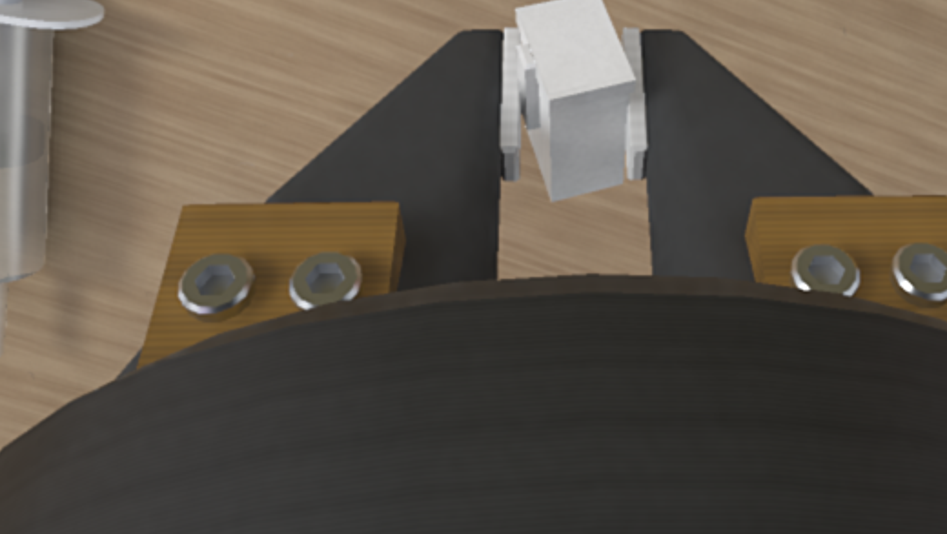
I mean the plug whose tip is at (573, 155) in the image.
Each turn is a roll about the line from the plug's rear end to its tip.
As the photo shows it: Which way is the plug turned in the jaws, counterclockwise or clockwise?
counterclockwise

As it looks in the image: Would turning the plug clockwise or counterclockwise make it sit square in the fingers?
clockwise
